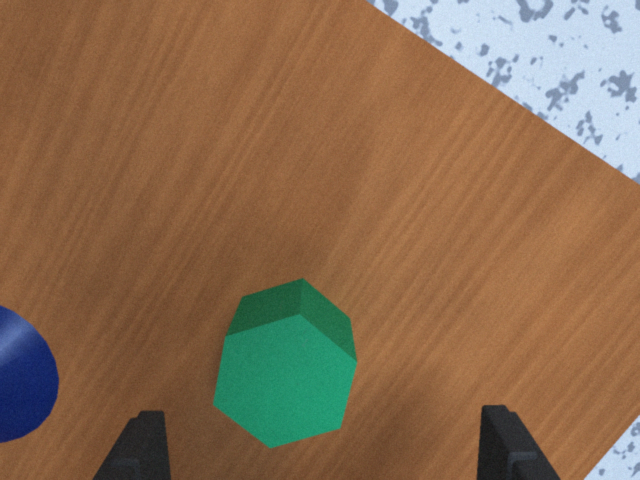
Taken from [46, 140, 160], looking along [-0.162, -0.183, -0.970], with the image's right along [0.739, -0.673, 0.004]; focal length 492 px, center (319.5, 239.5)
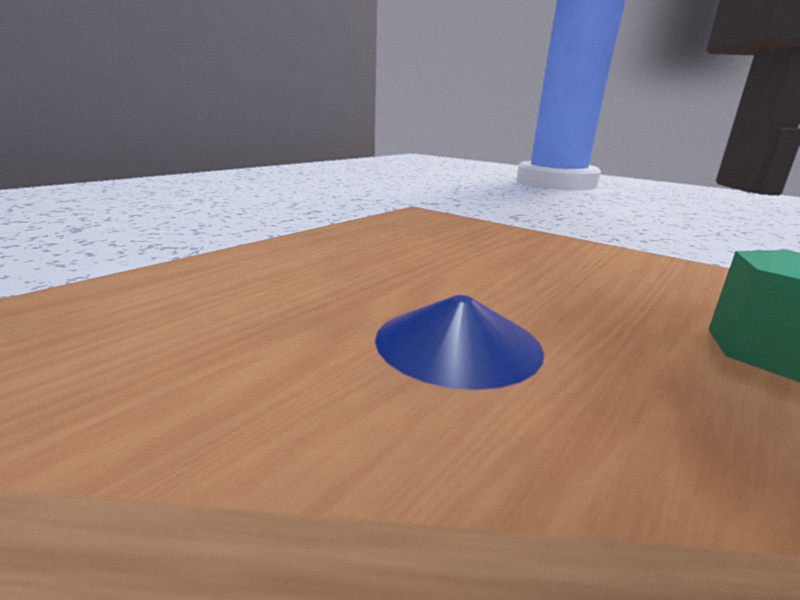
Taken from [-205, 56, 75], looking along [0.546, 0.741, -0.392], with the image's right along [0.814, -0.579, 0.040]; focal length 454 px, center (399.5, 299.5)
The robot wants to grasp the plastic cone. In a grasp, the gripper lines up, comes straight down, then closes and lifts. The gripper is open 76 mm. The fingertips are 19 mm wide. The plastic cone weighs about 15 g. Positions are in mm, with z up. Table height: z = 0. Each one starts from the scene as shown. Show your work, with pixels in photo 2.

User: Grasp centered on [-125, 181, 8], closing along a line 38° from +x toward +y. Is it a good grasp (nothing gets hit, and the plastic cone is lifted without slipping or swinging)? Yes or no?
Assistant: Open fingertips: [326, 357] and [400, 273]
Their height above the table: 8 mm
Way in: clear.
Between the pads: nothing. They close 4 mm short of it.
Answer: No

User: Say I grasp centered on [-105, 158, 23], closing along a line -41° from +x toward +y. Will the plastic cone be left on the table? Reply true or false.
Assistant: Open fingertips: [347, 269] and [578, 286]
Their height above the table: 23 mm
Way in: clear.
Between the pads: nothing. They close 7 mm short of it.
Answer: true
